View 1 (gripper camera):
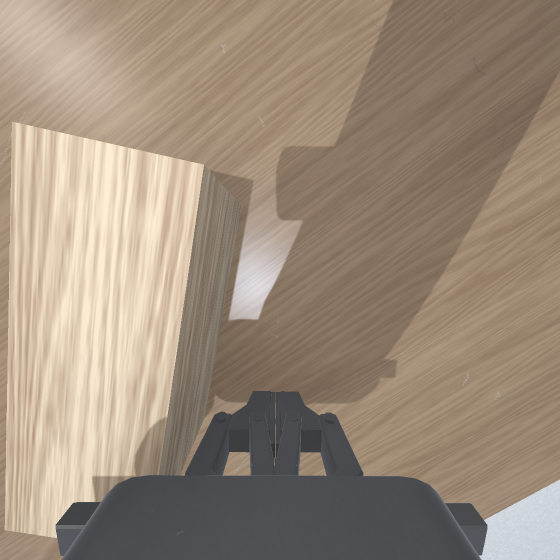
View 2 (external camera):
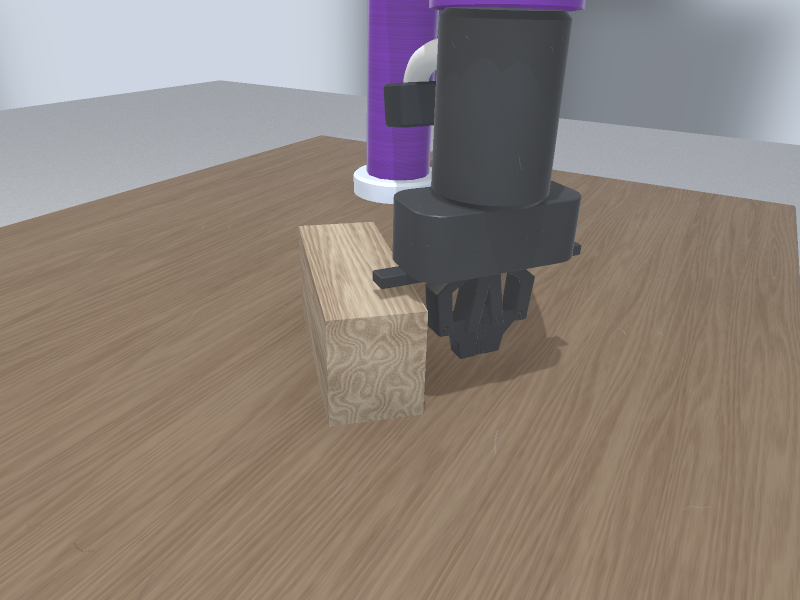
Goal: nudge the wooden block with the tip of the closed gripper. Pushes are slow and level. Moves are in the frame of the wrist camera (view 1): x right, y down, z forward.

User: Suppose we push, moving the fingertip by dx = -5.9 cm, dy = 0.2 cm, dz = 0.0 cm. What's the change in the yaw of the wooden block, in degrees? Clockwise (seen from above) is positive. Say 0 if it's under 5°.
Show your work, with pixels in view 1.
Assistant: The push goes from [275, 400] to [159, 404].
In view 1, it goes mostly left.
The center of mass is at [148, 332]. Projected to the push's height, it's at [166, 321].
The push's line passes below the center of mass.
Pushing left, below the center of mass, turns it clockwise.
Answer: 35
